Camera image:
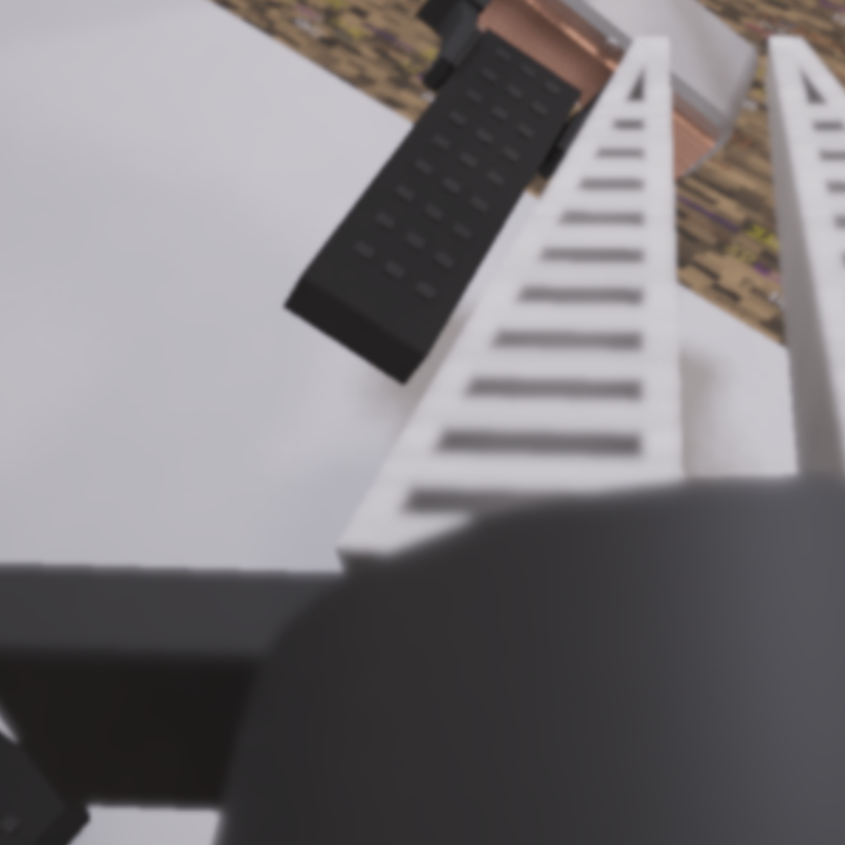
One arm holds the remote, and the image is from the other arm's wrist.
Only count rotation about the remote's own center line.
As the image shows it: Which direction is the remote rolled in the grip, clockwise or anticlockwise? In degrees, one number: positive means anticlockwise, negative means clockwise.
6
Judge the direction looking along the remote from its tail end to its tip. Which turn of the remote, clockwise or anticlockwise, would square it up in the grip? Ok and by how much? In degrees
Anticlockwise, 6 degrees
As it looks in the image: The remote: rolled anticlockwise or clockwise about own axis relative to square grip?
Anticlockwise
